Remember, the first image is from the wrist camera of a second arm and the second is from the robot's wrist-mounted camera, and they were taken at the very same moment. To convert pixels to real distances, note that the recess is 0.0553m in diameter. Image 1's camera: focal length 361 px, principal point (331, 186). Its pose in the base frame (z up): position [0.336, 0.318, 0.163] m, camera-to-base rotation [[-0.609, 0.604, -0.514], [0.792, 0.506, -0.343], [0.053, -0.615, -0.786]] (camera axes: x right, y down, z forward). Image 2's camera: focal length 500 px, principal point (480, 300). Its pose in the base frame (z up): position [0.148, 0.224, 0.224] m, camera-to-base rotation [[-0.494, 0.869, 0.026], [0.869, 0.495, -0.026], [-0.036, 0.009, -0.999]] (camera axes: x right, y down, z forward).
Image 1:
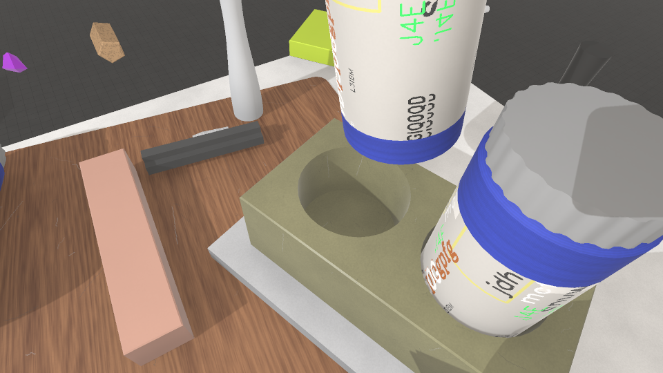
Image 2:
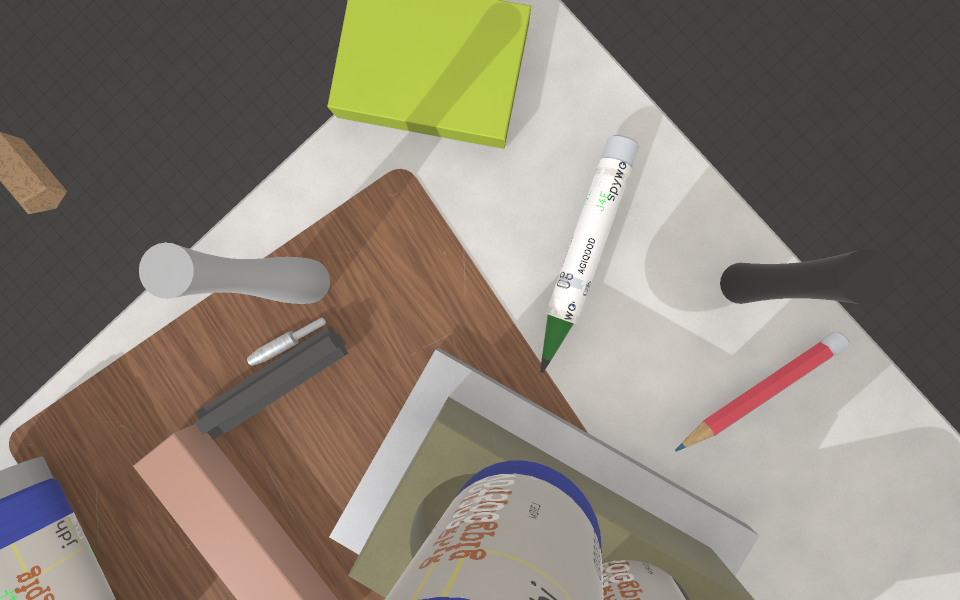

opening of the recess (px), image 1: (354, 187)
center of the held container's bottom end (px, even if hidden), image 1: (401, 125)
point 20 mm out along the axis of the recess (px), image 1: (359, 160)
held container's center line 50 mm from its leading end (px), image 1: (403, 15)
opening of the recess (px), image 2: (477, 541)
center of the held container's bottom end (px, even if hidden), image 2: (523, 534)
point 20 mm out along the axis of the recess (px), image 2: (475, 569)
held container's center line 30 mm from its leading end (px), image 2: (509, 582)
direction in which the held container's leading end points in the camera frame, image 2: [0.22, -0.01, 0.98]
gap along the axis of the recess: 28.4 mm
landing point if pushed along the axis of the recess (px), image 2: (519, 500)
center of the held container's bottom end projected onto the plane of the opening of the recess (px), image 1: (389, 166)
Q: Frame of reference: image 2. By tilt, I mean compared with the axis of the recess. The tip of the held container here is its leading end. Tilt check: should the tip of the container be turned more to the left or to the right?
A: left
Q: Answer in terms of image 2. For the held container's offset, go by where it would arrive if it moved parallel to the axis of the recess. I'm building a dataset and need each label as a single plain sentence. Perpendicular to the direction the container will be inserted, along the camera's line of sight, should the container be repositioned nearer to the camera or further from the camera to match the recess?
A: It should be repositioned further from the camera.
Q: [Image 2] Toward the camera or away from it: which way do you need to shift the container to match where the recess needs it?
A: Away
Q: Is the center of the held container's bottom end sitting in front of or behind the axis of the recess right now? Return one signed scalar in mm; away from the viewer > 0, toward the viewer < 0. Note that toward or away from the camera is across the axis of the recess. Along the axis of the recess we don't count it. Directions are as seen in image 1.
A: +18.6
